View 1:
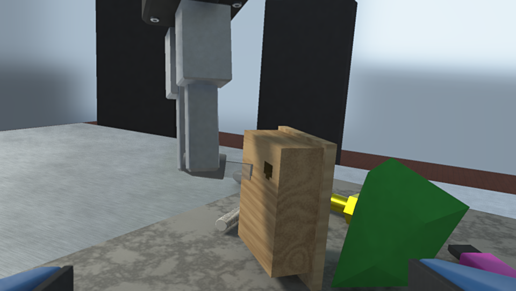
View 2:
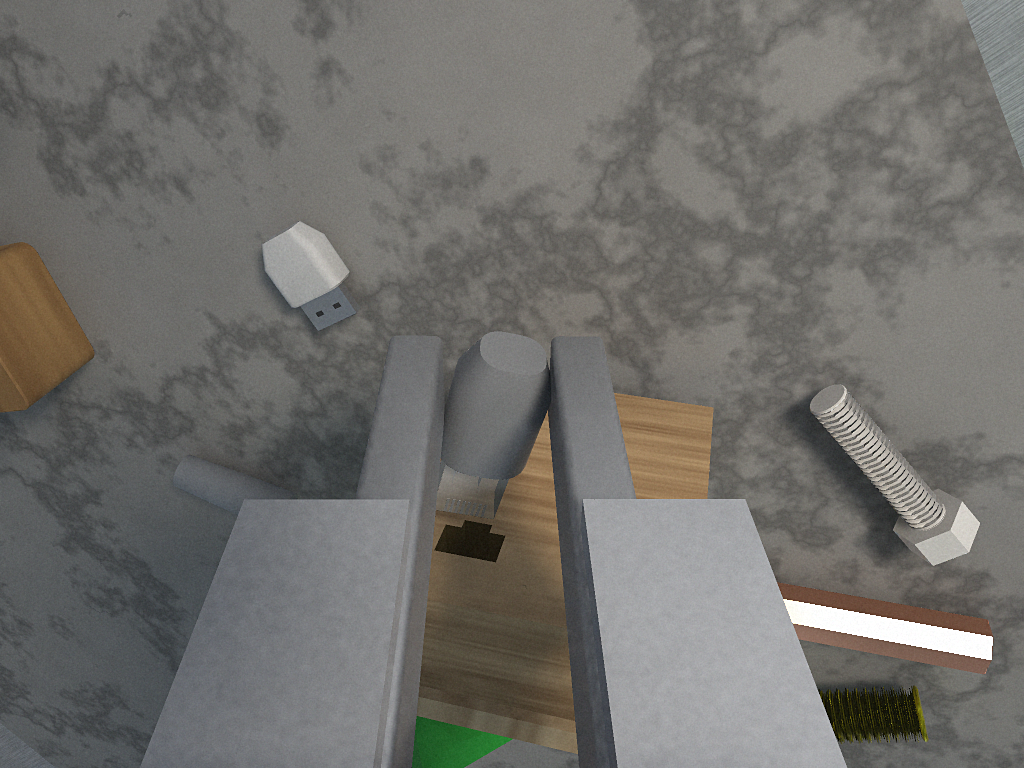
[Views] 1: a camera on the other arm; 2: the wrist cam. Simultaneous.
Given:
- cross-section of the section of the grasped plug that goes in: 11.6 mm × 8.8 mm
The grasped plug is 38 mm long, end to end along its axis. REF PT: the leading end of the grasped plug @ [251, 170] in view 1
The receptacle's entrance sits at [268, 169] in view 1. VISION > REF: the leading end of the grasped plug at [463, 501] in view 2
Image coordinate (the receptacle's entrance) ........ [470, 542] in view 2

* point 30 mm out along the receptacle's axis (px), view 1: [217, 171]
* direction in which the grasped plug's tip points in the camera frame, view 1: [0.98, 0.13, 0.13]
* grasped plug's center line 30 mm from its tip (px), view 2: [501, 388]
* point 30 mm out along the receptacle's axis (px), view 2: [467, 419]
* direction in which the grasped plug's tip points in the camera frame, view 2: [-0.25, 0.71, 0.66]
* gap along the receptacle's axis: 11 mm
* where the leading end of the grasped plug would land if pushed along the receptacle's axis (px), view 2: [464, 542]
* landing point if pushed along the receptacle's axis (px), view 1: [268, 169]
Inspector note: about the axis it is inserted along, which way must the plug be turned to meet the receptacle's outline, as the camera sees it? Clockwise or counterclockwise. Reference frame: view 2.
clockwise
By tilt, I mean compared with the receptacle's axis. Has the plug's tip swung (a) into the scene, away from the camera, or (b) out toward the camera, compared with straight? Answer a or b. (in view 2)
a
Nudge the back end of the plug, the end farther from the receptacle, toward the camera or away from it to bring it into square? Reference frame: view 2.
Away from it
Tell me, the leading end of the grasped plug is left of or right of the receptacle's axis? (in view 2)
left
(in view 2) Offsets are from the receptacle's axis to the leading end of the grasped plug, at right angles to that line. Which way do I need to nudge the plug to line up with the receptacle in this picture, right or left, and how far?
Right, 1 mm
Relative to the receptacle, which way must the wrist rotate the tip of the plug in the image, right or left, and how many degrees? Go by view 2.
Right, 13 degrees
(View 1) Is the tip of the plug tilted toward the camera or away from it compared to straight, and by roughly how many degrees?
Toward the camera, 13°
